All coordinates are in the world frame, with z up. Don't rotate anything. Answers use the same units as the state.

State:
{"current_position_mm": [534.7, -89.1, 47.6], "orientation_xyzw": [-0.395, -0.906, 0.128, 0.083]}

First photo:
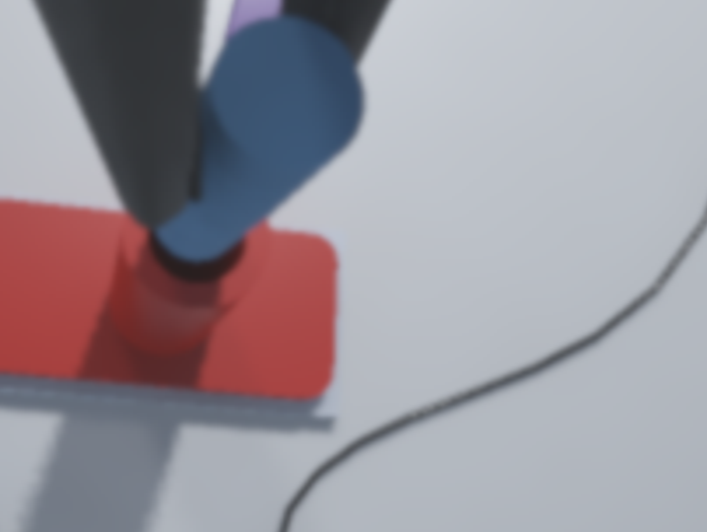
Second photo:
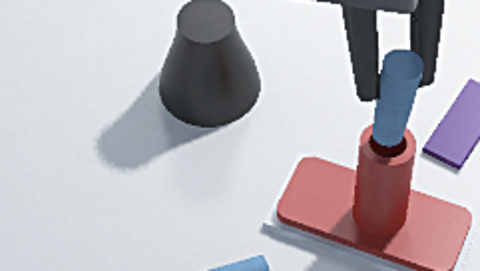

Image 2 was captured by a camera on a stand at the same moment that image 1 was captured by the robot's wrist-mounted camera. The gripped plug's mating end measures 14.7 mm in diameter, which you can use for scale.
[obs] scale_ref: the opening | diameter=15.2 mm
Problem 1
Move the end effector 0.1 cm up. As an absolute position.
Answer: [534.7, -89.1, 48.6]
